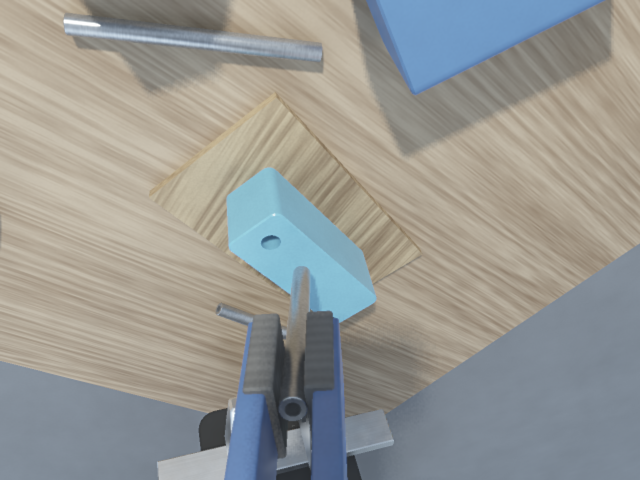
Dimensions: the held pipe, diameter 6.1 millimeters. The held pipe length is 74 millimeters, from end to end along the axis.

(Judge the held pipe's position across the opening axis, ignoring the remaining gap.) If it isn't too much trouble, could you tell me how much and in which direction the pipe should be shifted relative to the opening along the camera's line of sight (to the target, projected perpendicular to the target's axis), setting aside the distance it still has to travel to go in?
6 mm toward the camera
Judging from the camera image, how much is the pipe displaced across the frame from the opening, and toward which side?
9 mm toward the right
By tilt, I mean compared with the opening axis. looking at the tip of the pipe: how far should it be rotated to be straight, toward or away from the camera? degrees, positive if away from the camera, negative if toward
-25.3°
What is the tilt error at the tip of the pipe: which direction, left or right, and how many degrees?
Right, 6.1°
